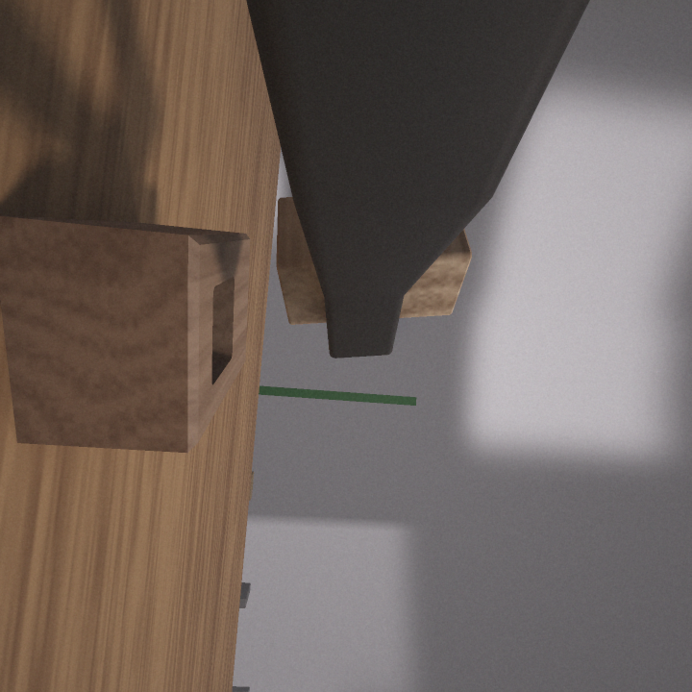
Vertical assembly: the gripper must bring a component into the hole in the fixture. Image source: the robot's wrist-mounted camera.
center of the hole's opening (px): [224, 327]
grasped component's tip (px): [283, 263]
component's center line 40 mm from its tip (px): [448, 254]
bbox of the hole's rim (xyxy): [211, 276, 234, 387]
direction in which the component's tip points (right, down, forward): [-1.00, 0.06, -0.03]
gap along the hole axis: 13.6 mm
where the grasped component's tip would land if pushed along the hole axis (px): [226, 257]
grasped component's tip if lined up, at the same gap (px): [279, 331]

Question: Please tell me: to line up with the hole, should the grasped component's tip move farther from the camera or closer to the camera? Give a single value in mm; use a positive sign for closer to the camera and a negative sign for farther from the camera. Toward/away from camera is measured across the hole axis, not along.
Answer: -2.2

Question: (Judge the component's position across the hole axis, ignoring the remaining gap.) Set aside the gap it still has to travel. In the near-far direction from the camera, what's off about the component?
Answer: It's too near the camera.

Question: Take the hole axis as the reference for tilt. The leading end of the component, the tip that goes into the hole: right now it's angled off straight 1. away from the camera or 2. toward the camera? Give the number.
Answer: 1
